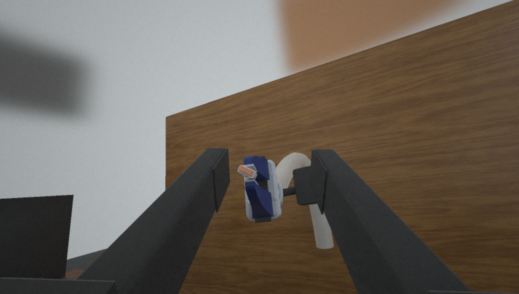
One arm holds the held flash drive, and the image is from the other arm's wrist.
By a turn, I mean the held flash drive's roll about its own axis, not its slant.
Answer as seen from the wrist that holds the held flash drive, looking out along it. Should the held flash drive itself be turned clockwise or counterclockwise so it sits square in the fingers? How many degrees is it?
30.9° clockwise

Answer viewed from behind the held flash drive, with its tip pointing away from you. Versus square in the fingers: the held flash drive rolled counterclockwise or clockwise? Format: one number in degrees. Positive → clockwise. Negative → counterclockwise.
-30.9
